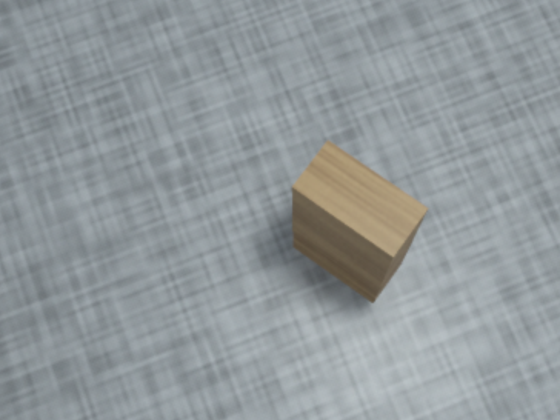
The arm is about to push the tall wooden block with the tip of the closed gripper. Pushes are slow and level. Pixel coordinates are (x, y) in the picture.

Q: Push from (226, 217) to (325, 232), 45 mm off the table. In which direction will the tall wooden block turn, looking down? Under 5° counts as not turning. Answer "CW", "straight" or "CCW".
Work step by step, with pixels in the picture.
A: In the picture, it goes mostly right.
The center of mass is at (352, 230). Projected to the push's height, it's at (351, 237).
The push's line passes through the center of mass.
Pushing right, through the center of mass, slides it with almost no turn.
Answer: straight
